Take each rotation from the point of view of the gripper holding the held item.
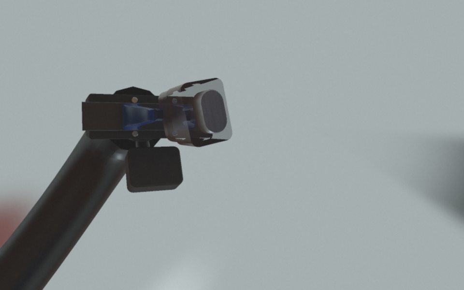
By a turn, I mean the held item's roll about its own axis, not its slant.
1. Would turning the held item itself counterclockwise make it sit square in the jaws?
yes
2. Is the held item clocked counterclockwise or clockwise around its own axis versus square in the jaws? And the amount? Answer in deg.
12 deg clockwise
